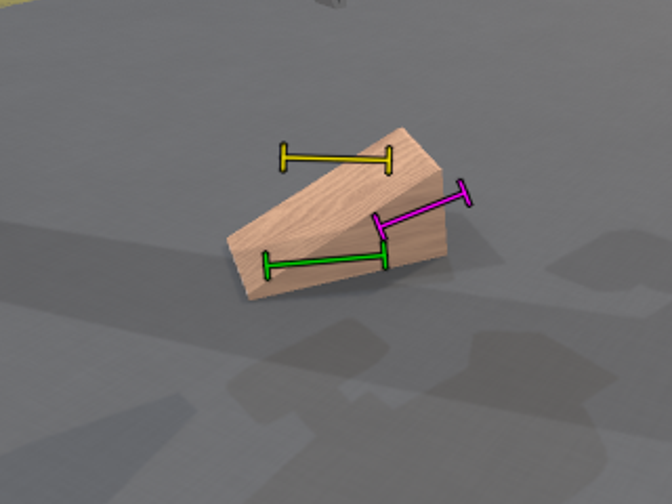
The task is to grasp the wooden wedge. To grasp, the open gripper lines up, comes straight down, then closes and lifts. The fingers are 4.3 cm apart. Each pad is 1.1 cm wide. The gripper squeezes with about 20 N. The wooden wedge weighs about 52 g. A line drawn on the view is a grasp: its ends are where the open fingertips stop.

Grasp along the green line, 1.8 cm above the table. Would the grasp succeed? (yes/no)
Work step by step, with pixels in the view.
Open fingertips: (266, 265) and (384, 255)
Way in: clear.
Between the pads: nothing. They close 1.0 cm to the side of it.
Answer: no
